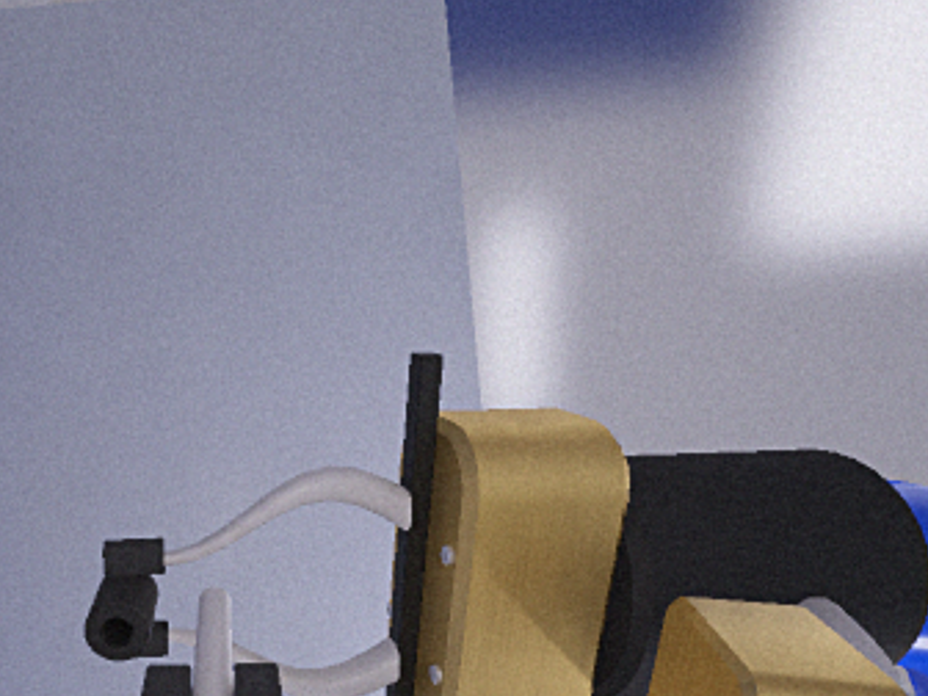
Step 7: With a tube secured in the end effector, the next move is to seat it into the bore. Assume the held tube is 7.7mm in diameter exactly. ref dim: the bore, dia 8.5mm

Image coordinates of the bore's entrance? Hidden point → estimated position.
(117, 632)
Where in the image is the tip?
(214, 601)
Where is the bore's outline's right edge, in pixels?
(133, 635)
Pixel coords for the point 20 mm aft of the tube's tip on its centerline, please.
(213, 642)
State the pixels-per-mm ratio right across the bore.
4.0
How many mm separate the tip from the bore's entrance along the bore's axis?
2.3 mm
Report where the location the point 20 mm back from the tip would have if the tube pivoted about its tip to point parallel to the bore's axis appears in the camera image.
(213, 642)
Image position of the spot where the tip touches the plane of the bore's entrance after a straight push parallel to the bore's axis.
(214, 597)
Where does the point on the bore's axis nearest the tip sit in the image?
(115, 637)
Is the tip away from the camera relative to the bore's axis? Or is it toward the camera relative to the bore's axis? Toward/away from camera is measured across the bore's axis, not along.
toward
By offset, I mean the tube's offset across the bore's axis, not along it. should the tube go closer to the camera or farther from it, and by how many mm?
farther from the camera, 13.7 mm
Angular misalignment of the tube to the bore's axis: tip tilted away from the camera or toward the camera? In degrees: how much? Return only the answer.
0°
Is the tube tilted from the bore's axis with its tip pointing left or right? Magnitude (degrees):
0°
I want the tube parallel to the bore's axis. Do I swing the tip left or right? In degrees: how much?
0°
